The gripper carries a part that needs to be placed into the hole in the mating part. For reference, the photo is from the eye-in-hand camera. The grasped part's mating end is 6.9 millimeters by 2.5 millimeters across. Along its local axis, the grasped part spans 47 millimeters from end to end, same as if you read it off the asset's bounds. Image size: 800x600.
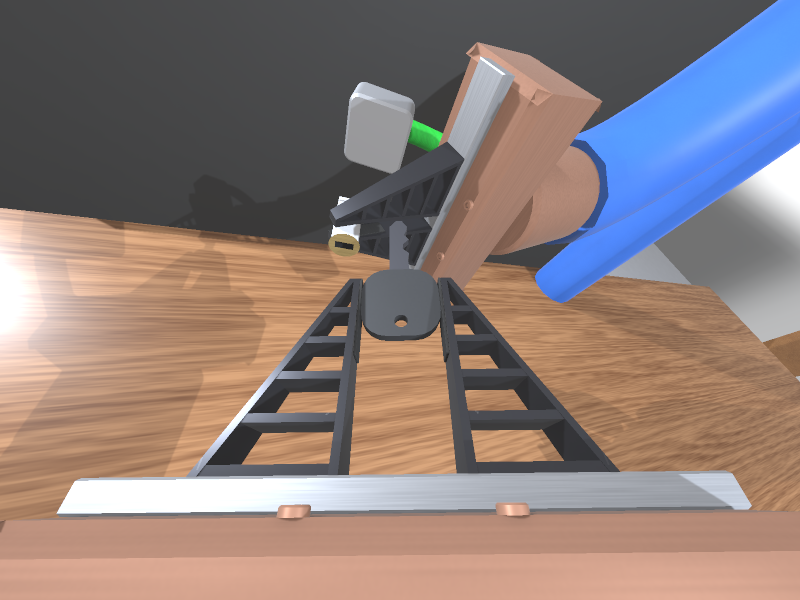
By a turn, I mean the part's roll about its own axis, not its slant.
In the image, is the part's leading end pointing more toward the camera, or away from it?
away
